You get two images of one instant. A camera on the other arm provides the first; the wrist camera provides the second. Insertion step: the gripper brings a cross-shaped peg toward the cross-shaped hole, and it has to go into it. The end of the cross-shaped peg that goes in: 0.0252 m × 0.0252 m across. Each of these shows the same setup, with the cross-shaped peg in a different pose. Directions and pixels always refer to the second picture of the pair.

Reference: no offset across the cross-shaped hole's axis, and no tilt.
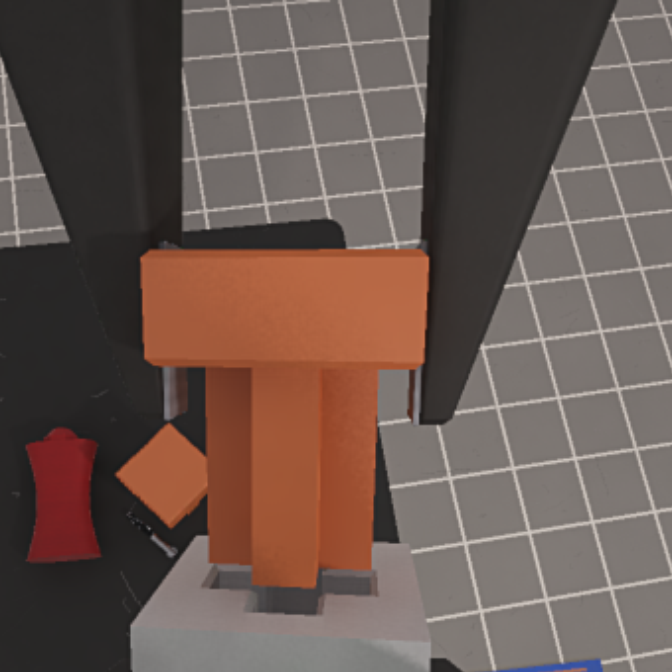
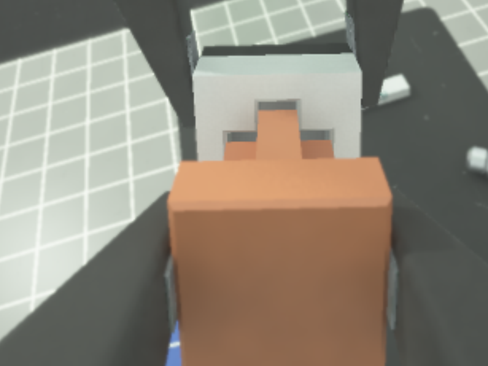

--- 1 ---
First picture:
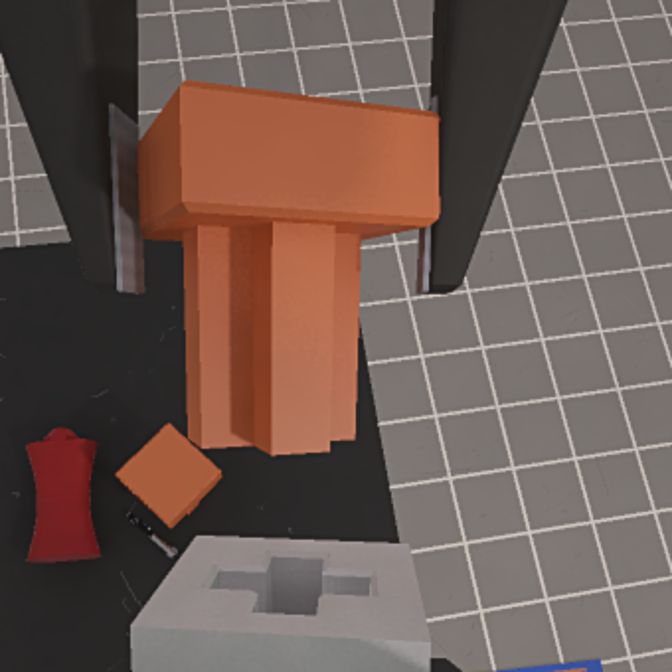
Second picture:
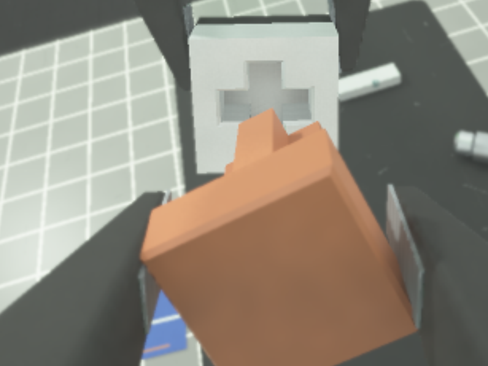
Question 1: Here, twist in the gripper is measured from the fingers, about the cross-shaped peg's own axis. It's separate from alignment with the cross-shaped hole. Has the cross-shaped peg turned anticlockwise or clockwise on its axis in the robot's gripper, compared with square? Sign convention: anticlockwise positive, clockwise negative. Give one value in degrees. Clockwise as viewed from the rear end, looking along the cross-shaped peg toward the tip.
+27

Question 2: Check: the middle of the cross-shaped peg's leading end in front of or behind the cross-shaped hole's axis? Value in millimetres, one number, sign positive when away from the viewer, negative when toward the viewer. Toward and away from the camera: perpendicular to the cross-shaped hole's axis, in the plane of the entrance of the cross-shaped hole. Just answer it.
+3

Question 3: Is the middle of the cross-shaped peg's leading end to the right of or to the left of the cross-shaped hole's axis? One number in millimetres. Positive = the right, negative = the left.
+4

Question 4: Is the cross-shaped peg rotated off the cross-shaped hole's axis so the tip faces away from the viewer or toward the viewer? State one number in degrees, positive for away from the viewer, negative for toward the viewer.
0
